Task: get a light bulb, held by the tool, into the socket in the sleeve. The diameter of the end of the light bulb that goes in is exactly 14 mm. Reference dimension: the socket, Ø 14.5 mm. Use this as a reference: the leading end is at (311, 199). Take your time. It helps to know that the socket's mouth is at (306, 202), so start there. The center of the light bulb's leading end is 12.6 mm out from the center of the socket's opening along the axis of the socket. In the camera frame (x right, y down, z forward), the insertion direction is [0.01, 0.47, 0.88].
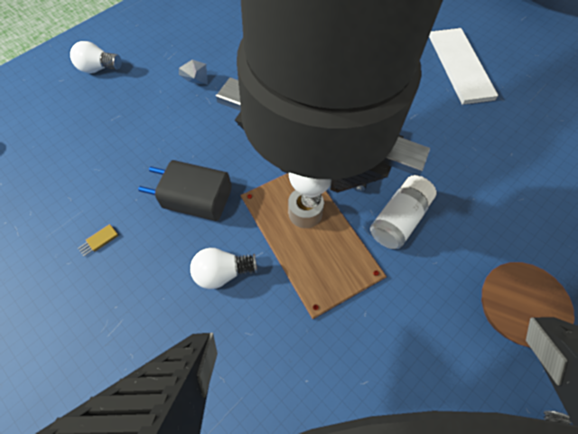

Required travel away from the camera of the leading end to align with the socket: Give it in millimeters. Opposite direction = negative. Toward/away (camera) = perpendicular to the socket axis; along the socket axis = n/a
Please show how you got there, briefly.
Leading end at (311, 199), socket at (306, 202)
Gap along the axis ≈ 12.6 mm
Pushed straight in, it lands at (310, 208)
Its miss has a component of 6.1 px towards the camera
Scale that way ≈ 1.2 px/mm
Offset = 6.1 / 1.2 = 5.1 mm
Answer: 5.1
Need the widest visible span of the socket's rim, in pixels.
20 px
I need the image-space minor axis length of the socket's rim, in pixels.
17 px
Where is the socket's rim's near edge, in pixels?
(305, 210)
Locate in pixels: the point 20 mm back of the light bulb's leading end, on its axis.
(311, 183)
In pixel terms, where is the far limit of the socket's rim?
(306, 193)
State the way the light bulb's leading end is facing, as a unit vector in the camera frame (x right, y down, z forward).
[0.05, 0.49, 0.87]
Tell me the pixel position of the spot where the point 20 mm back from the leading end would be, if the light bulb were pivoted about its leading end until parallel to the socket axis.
(312, 183)
